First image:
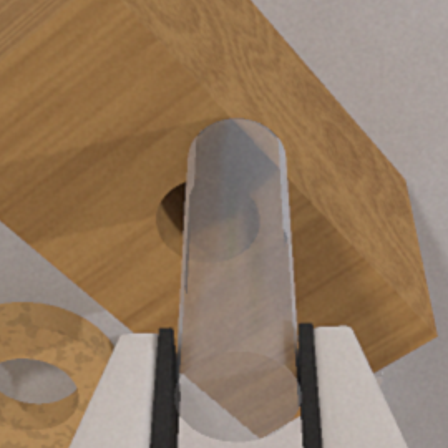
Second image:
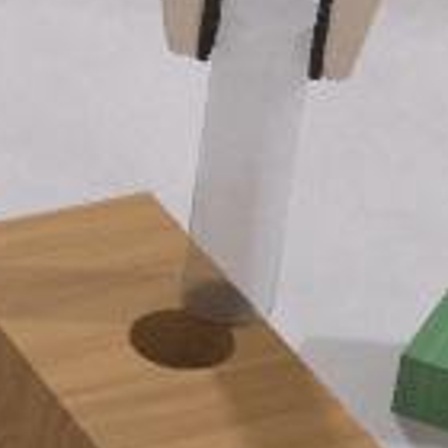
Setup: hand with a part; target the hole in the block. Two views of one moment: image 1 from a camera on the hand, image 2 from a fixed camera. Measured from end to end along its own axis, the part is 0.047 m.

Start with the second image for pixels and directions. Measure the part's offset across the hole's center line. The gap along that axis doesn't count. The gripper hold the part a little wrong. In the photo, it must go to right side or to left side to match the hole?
Left side

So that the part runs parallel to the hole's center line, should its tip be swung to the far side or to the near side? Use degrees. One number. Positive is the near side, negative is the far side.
0

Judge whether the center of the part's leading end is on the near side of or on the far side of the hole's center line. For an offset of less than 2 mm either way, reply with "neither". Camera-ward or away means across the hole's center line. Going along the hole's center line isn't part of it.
far side

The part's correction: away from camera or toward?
Toward the camera.
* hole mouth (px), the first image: (208, 221)
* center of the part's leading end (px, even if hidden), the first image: (237, 157)
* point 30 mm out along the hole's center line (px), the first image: (203, 363)
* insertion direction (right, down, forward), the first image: [-0.04, -0.65, 0.75]
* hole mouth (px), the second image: (181, 339)
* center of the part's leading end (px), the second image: (226, 302)
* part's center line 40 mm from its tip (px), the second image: (262, 56)
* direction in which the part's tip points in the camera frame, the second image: [-0.03, 0.78, 0.63]
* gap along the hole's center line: 0 mm
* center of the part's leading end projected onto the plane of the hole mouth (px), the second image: (226, 303)
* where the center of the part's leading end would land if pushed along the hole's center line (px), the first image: (237, 156)

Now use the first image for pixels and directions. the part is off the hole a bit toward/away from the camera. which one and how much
toward, 11 mm
